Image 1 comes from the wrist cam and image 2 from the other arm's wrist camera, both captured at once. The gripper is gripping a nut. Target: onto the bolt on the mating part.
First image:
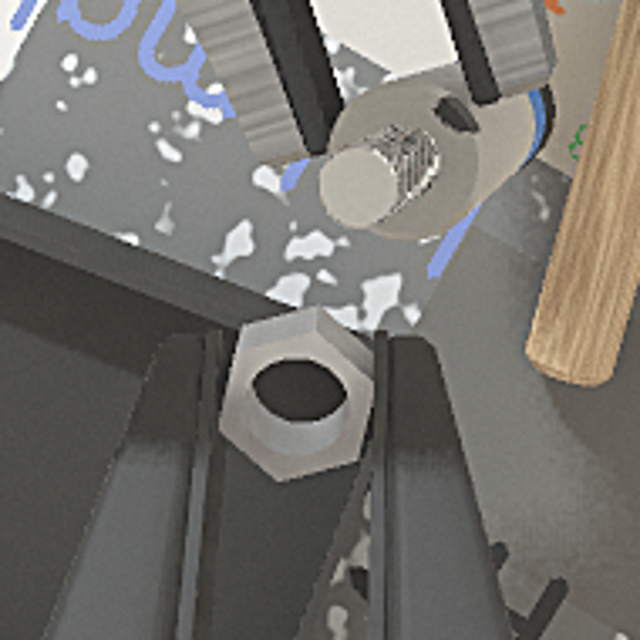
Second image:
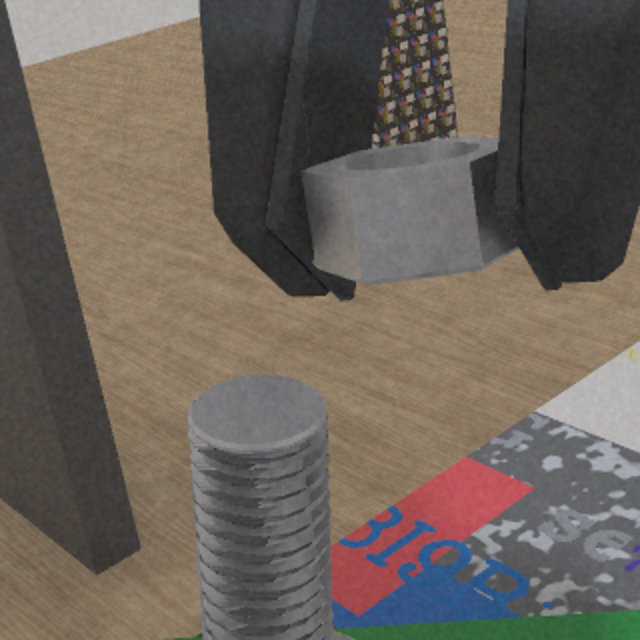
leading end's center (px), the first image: (301, 376)
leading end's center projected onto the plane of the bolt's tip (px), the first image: (307, 370)
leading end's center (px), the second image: (424, 256)
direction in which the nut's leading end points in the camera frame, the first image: [0.00, -0.21, 0.98]
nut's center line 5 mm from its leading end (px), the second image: (410, 157)
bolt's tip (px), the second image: (257, 407)
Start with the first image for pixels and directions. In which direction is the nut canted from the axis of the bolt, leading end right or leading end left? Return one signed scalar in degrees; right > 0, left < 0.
-11
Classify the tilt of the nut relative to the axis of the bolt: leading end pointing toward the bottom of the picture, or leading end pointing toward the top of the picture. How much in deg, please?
up, 9 degrees
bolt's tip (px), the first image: (357, 187)
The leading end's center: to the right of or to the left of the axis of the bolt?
left
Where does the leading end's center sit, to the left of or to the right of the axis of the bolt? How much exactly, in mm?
left, 4 mm
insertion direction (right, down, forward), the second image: [0.00, 0.92, 0.40]
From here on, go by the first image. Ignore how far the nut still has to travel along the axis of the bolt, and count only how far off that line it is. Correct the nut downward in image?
No
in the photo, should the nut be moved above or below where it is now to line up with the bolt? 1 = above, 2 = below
1
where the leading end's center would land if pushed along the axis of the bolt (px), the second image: (423, 286)
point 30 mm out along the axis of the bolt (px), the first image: (221, 262)
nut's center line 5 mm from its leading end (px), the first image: (296, 406)
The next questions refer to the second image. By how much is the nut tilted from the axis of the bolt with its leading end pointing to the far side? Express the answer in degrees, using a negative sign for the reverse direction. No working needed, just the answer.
-12
